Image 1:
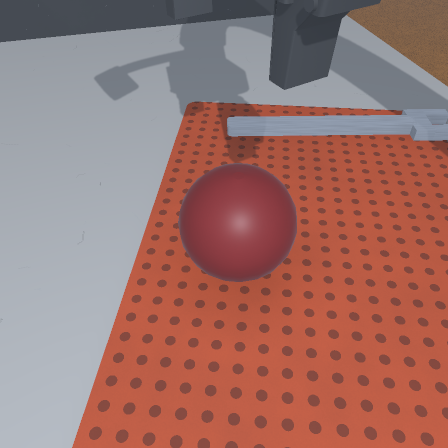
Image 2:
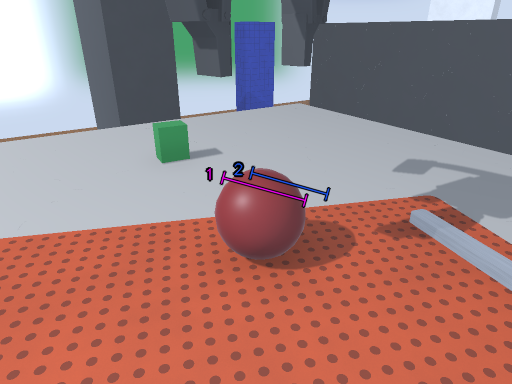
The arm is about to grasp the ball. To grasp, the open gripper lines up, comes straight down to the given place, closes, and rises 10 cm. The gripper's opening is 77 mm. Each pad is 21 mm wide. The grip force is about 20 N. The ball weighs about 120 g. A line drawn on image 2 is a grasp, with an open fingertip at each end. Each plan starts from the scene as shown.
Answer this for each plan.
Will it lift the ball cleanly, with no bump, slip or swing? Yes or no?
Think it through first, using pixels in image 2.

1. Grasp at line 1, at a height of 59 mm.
Open fingertips: (223, 177) and (305, 200)
Way in: clear.
The fingers overlap it by 14 mm from their tips.
They meet a corner or a slope.
That's too steep for friction to hold.
Answer: No

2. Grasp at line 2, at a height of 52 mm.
Open fingertips: (251, 172) and (327, 194)
Way in: clear.
The fingers overlap it by 11 mm from their tips.
They meet a corner or a slope.
That's too steep for friction to hold.
Answer: No
